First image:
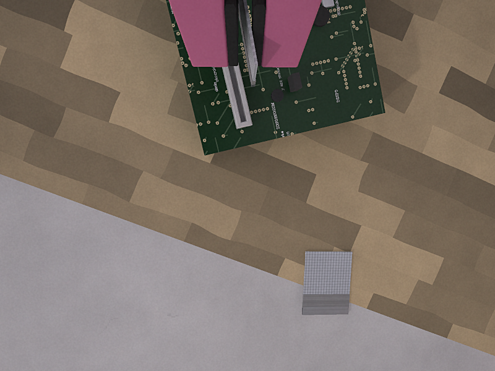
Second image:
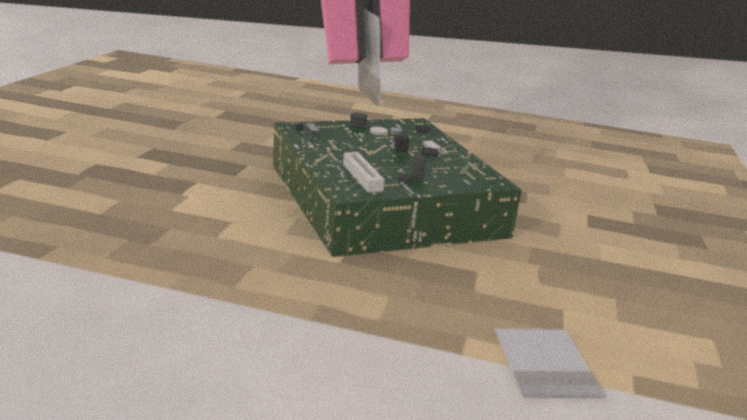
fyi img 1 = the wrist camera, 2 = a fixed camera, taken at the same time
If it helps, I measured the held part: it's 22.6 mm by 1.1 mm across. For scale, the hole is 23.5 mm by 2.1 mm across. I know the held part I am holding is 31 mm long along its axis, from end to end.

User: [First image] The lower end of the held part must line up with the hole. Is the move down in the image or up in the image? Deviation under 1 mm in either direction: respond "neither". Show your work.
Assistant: Leading end at (246, 48), hole at (236, 89)
Gap along the axis ≈ 23.4 mm
Pushed straight in, it lands at (239, 66)
Its miss has a component of 23.0 px up in the image
Scale that way ≈ 2.81 px/mm
Offset = 23.0 / 2.81 = 8.2 mm
=> Down
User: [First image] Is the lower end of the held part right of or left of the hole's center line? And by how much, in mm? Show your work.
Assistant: Leading end at (246, 48), hole at (236, 89)
Gap along the axis ≈ 23.4 mm
Pushed straight in, it lands at (239, 66)
Its miss has a component of 2.9 px right
Scale that way ≈ 2.74 px/mm
Offset = 2.9 / 2.74 = 1.1 mm
=> 1.1 mm right
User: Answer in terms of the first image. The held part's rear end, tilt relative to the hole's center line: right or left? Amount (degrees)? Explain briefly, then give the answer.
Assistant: Leading end at (246, 48)
30 mm back along its center line: (246, 12)
If it were straight, that would be at (260, 9)
The difference has a component of 13.9 px left
At about 4.61 px/mm, that's 13.9 / 4.61 = 3.0 mm
Its rear end leans asin(3.0 / 30) = 6° that way, so its leading end points right
=> 6° left
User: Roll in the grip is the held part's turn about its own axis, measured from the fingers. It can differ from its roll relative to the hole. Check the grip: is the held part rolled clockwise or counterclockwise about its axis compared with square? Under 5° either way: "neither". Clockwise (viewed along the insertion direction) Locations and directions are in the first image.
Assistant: Counterclockwise
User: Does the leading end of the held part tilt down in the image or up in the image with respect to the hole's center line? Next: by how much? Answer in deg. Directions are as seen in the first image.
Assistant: 1° up
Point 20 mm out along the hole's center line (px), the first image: (241, 78)
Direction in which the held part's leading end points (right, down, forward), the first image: [-0.01, -0.12, 0.99]
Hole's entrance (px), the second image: (363, 164)
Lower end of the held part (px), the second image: (368, 97)
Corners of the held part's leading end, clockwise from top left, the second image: (358, 88), (361, 88), (380, 106), (377, 106)
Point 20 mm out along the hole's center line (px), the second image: (368, 112)
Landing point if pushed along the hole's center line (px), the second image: (363, 156)
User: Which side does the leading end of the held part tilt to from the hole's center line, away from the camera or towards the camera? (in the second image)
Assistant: Away
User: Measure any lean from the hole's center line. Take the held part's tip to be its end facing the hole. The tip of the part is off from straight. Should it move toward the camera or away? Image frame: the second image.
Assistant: toward
